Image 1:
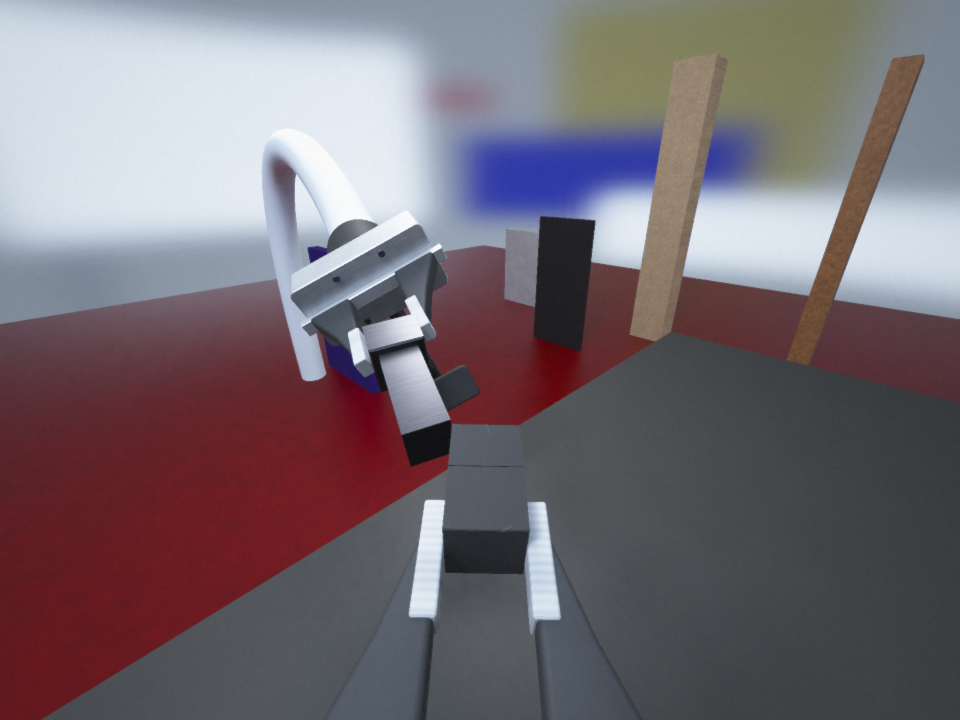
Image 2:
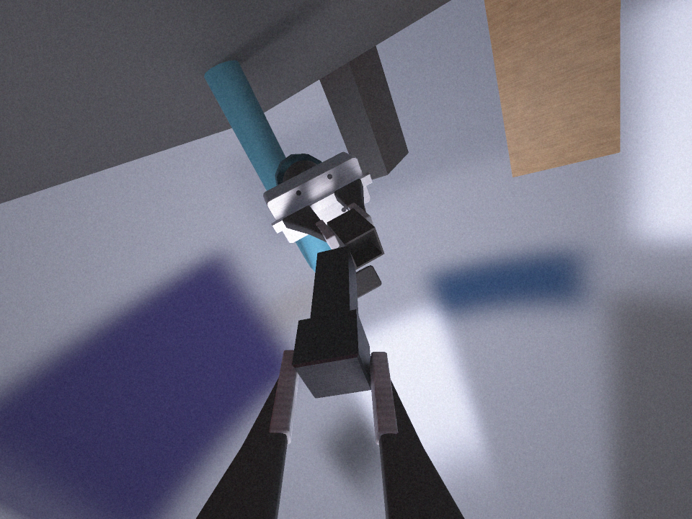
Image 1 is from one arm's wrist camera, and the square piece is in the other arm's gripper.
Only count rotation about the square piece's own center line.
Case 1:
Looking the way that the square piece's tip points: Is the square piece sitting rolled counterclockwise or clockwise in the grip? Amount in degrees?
counterclockwise, 18.2 degrees

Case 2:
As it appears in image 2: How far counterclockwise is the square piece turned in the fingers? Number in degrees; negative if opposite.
18.2

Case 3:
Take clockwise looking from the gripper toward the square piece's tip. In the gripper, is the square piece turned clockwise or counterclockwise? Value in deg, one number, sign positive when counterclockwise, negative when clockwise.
18.2
